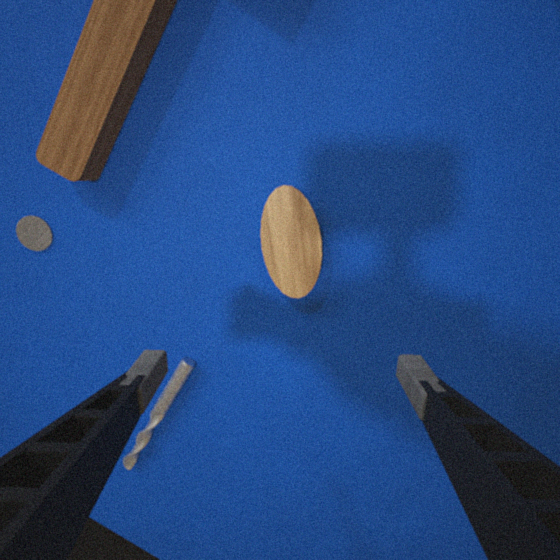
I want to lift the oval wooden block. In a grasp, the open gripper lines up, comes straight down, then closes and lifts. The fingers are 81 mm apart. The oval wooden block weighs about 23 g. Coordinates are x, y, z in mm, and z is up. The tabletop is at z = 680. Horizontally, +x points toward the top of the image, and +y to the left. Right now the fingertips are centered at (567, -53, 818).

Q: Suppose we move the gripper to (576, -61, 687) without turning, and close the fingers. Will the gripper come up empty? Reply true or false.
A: false

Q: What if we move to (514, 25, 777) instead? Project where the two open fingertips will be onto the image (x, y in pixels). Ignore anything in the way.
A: (52, 410) and (209, 413)

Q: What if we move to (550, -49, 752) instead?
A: (201, 327) and (349, 330)

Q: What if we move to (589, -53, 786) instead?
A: (187, 276) and (378, 279)

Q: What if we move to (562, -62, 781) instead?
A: (215, 330) and (391, 333)
